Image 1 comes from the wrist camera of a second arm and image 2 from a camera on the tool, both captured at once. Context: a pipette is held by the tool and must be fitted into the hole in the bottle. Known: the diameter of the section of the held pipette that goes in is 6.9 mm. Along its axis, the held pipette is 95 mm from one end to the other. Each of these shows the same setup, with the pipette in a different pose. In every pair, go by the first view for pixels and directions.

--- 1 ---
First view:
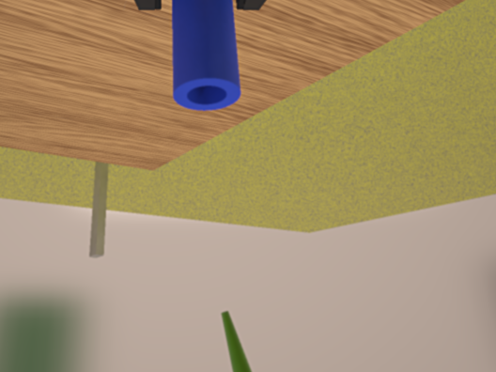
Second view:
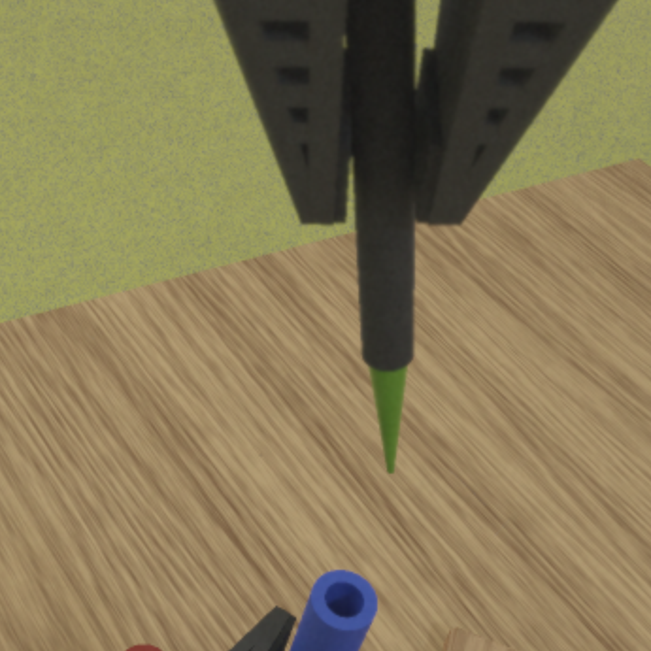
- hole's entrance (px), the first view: [206, 95]
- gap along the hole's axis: 44 mm

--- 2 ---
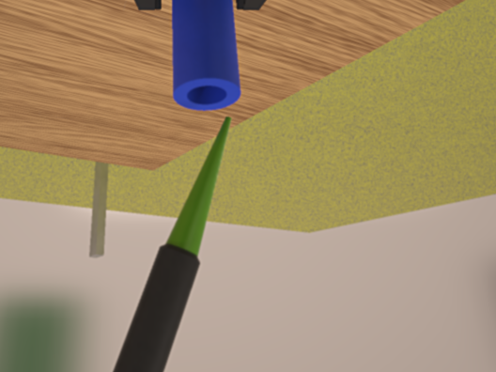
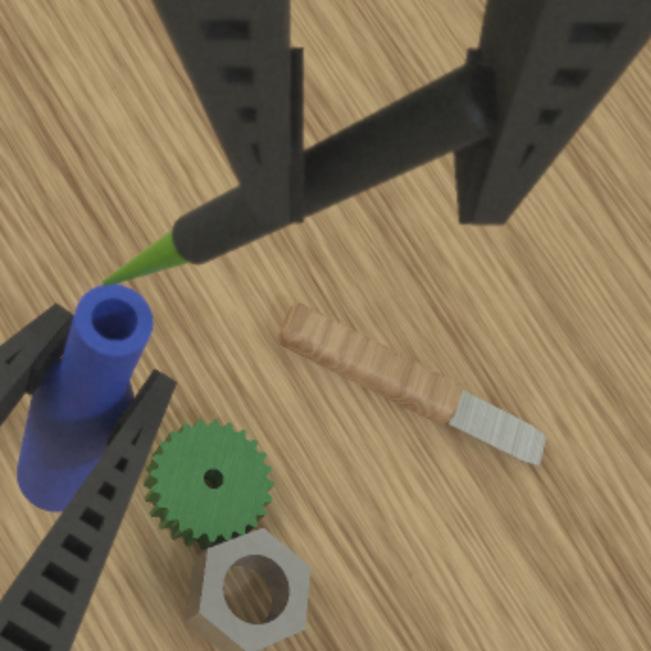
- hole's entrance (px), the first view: [206, 95]
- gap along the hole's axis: 4 mm

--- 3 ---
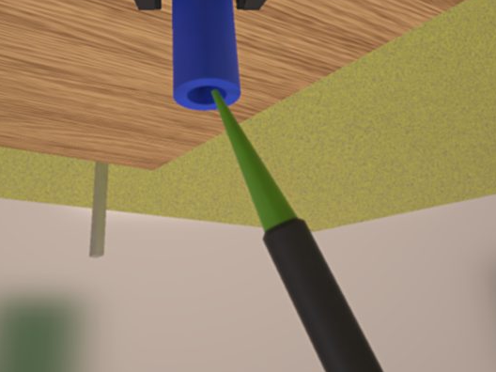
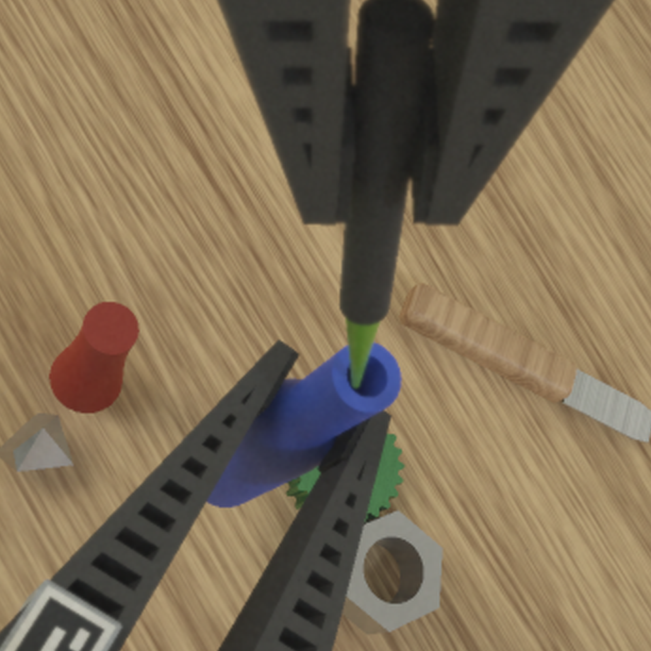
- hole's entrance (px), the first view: [206, 95]
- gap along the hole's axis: 1 mm
